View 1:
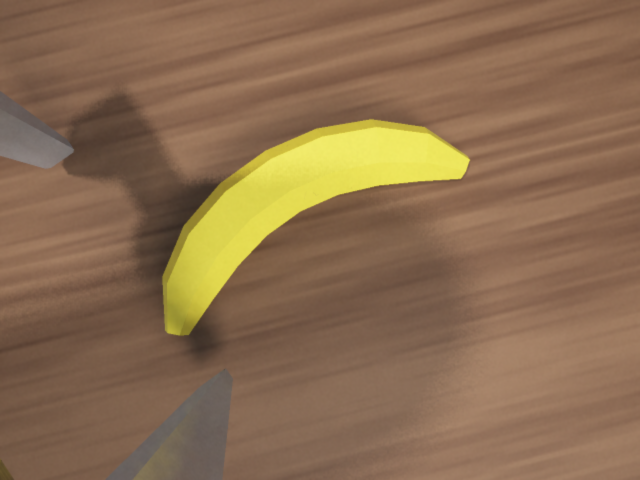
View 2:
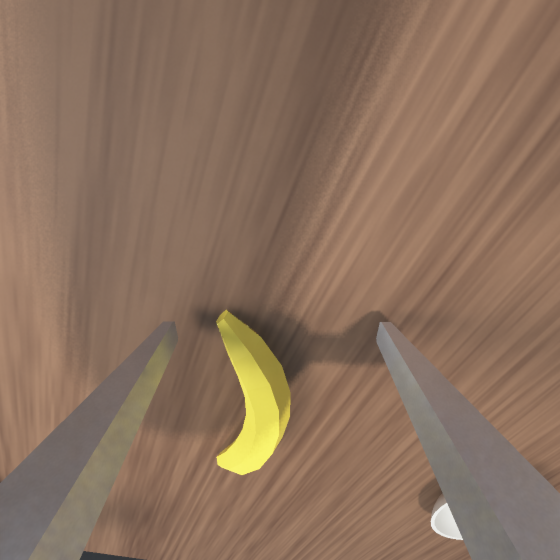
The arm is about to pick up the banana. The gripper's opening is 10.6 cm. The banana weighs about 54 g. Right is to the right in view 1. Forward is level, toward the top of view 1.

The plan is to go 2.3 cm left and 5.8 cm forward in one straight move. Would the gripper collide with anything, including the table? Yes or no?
Yes
